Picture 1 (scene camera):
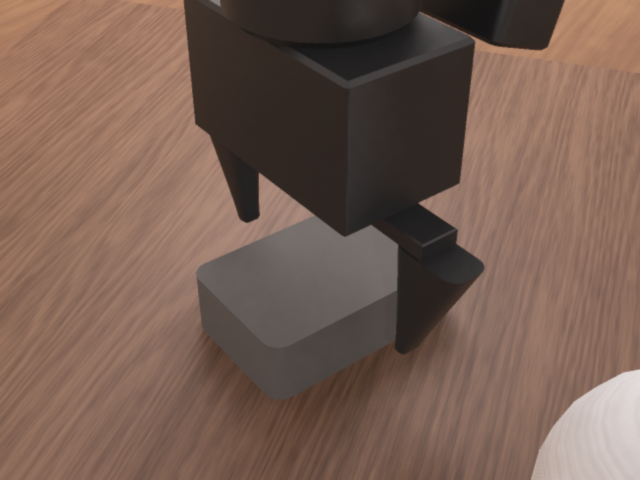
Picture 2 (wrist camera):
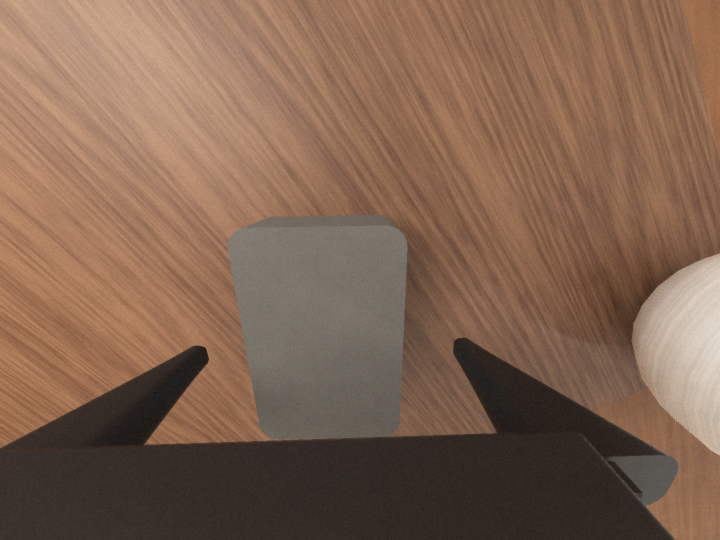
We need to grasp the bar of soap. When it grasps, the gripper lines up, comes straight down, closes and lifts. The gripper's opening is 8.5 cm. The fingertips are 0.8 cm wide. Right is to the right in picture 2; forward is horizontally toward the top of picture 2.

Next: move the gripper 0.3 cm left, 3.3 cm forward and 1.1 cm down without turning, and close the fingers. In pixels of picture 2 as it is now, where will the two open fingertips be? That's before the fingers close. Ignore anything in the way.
(196, 254) and (443, 248)

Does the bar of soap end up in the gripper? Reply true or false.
true

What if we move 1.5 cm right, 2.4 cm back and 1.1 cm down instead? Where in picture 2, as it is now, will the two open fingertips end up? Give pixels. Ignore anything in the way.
(268, 386) and (472, 380)

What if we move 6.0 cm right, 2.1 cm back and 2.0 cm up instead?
(386, 452) and (664, 442)

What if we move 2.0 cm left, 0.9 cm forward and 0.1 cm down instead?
(145, 330) and (397, 322)
